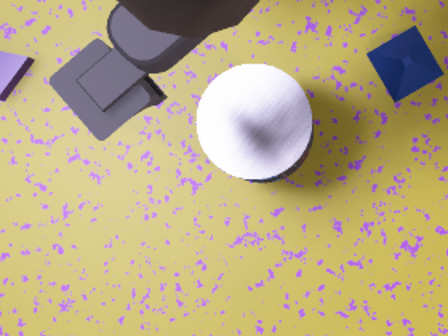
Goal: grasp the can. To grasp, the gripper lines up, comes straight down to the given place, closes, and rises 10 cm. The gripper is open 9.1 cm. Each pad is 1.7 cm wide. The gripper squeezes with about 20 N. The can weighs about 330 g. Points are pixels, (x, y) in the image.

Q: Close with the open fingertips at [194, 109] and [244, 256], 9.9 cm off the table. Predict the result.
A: A finger hits the can on the way in.
